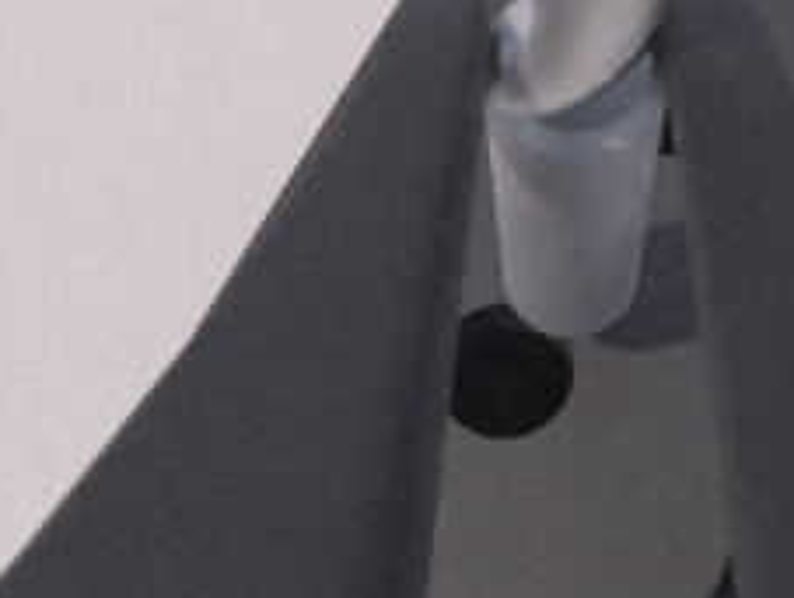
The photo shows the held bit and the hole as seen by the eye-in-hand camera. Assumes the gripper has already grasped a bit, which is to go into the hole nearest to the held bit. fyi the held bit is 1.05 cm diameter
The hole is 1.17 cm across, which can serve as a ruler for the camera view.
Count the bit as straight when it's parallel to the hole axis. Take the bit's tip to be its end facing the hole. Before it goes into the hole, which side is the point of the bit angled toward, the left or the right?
It's angled toward the left.
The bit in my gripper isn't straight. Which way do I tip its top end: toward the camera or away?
Away from the camera.
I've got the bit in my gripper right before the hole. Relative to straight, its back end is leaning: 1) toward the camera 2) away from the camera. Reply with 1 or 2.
1
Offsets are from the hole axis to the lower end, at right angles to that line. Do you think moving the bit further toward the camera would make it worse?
No
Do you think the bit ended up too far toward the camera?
No
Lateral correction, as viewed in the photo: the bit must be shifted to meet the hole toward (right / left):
Left
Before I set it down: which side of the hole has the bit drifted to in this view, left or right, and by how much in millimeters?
Right, 6.6 millimeters
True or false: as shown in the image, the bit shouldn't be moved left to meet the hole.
False
